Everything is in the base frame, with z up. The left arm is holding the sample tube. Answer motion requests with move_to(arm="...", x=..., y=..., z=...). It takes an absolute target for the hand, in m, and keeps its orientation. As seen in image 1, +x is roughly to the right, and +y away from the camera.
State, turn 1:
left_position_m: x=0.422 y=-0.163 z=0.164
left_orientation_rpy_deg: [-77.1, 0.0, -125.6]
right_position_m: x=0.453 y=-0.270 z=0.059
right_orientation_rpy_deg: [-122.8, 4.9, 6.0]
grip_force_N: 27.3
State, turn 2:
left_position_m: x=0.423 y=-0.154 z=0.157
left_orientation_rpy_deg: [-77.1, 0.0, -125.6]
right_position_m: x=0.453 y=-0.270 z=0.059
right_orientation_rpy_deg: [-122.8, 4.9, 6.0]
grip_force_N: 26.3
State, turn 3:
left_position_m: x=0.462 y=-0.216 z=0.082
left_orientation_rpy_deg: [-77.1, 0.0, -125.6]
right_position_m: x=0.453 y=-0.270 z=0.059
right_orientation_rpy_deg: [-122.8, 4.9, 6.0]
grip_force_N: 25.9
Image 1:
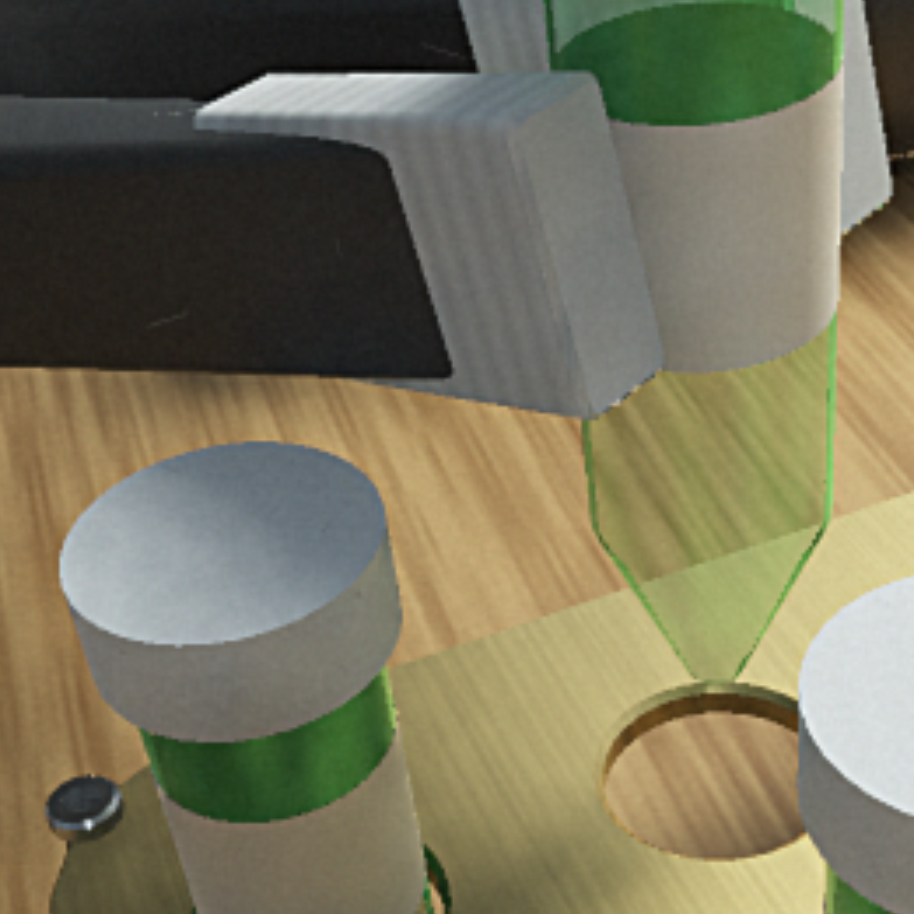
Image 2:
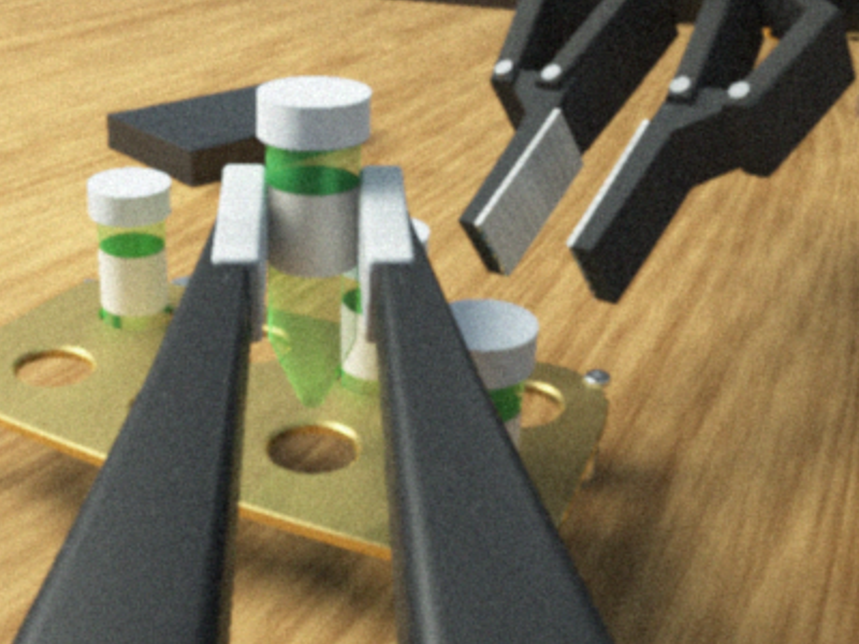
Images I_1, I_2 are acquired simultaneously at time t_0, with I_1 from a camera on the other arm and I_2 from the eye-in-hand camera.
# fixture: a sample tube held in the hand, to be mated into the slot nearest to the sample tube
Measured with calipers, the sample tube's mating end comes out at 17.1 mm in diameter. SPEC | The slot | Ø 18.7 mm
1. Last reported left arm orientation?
[-77.1, 0.0, -125.6]
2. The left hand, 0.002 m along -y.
move_to(arm="left", x=0.462, y=-0.218, z=0.082)
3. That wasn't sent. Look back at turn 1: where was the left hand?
x=0.422 y=-0.163 z=0.164
